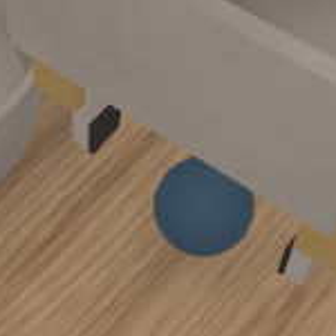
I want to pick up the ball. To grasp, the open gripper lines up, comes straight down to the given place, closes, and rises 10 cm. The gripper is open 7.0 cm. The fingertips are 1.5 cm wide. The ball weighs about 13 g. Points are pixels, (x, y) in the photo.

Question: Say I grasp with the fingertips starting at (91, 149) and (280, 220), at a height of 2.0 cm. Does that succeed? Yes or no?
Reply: Yes
